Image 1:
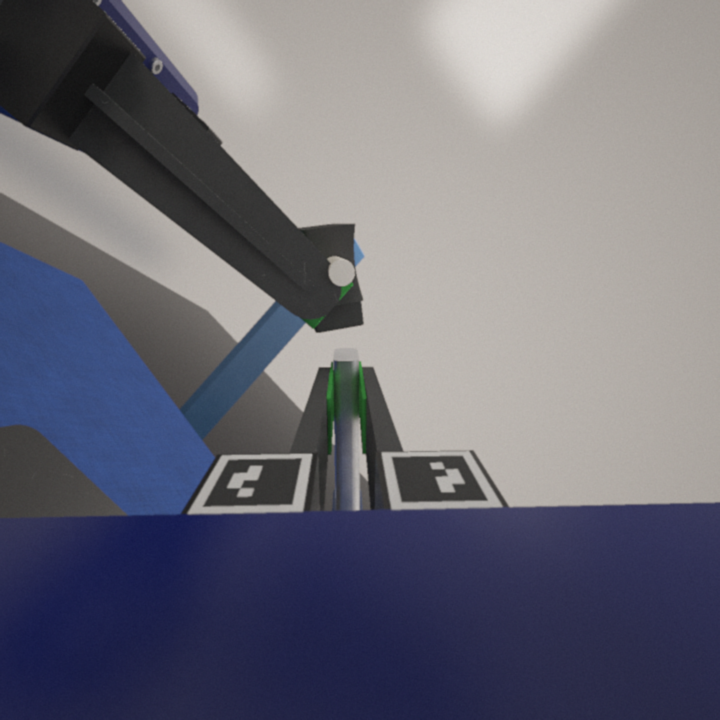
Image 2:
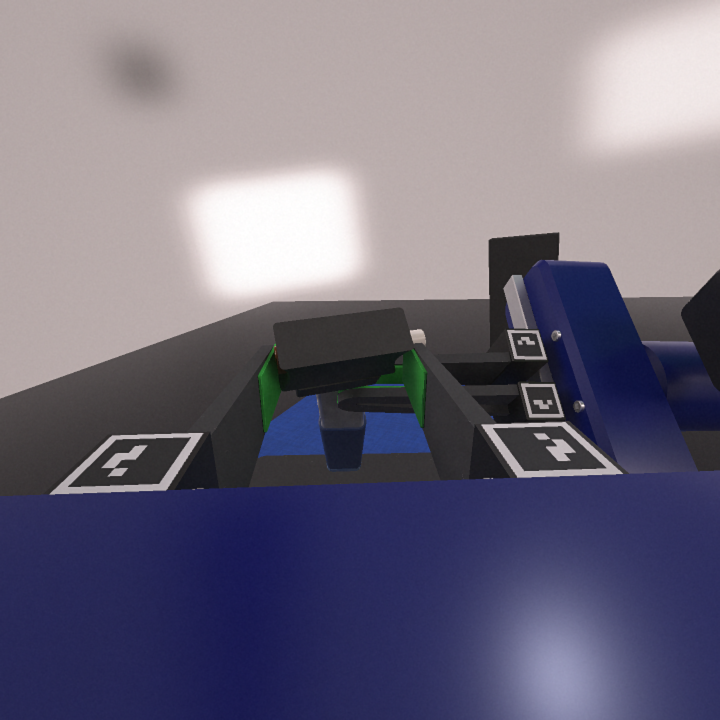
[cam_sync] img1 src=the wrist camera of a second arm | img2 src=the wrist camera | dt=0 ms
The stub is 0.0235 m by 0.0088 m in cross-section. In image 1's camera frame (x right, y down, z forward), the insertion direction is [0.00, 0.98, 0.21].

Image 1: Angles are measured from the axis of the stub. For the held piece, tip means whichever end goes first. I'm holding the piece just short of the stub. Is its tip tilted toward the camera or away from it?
Away from the camera.
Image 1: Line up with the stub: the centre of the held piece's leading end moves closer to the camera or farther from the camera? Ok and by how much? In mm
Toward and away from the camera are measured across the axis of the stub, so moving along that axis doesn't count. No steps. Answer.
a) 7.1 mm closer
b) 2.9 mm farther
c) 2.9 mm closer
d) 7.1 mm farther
c
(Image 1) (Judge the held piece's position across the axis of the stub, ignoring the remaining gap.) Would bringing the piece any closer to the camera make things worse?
No
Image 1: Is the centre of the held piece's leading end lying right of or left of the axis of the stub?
Left
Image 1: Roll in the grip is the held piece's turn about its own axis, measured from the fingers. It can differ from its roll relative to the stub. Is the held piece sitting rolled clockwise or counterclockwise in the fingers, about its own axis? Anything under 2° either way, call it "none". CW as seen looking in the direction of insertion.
Counterclockwise
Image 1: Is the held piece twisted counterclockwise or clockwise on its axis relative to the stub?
Counterclockwise
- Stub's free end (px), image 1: [346, 353]
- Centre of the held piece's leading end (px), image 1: [332, 318]
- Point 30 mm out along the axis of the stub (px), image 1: [345, 268]
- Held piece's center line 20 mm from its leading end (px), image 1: [324, 262]
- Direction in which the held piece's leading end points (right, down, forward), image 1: [0.11, 0.93, 0.35]
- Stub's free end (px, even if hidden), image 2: [340, 373]
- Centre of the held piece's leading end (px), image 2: [333, 370]
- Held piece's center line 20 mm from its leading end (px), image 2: [340, 351]
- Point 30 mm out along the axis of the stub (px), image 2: [339, 335]
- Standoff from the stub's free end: 12.4 mm
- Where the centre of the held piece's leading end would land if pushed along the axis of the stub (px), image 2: [334, 384]
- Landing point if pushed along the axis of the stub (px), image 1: [332, 352]
